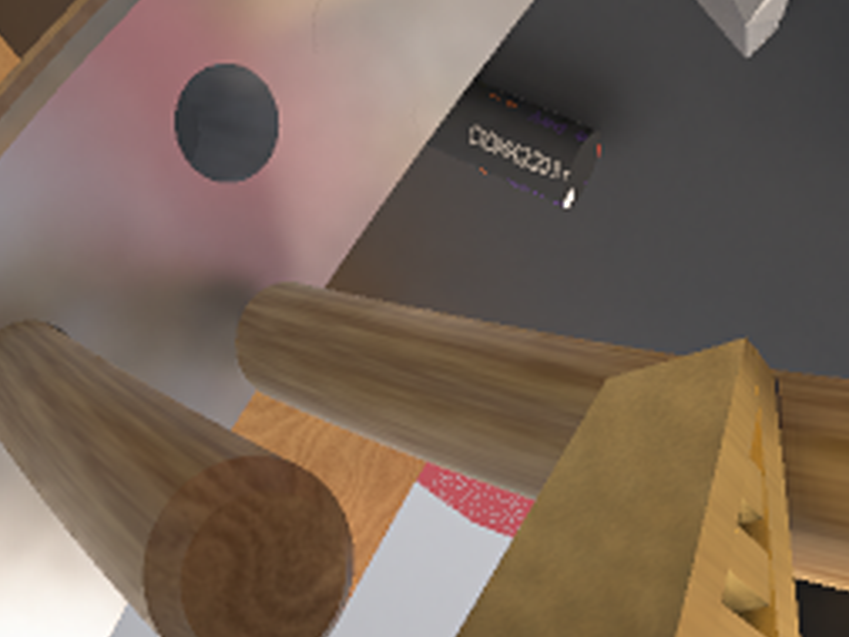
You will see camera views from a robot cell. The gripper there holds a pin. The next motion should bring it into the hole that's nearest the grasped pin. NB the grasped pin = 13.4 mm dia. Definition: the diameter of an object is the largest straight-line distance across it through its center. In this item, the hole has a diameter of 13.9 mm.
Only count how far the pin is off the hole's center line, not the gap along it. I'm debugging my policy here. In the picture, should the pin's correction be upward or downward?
Upward
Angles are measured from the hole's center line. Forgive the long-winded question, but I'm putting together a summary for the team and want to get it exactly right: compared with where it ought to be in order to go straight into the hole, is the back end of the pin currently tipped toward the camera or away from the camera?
Away
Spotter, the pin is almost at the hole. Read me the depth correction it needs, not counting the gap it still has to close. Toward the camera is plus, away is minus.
+6.0 mm
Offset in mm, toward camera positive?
-6.0 mm
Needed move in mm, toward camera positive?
6.0 mm
